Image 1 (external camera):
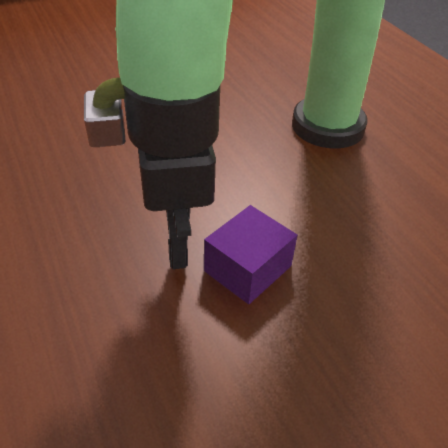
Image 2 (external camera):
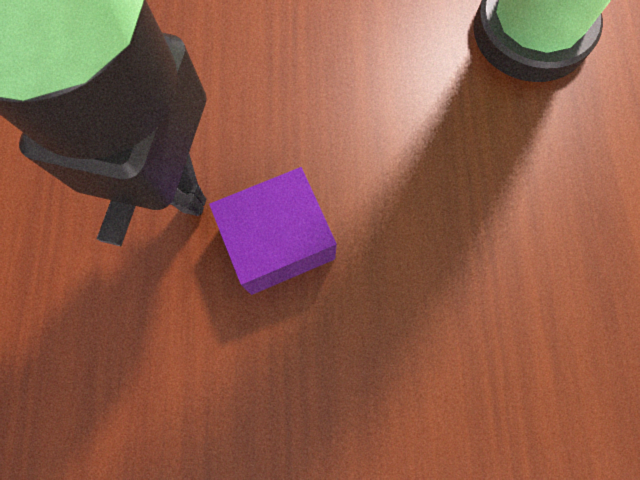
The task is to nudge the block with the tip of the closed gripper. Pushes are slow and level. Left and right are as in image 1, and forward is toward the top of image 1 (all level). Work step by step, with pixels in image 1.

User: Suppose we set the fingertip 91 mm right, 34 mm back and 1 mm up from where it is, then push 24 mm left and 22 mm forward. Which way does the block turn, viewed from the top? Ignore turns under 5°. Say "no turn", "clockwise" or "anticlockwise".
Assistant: Center of mass: [249, 253]
Path: [282, 294] to [253, 273]
Looking along the push, its line passes 7 mm left of the center of mass.
Pushing on the left turns it clockwise.
Answer: clockwise
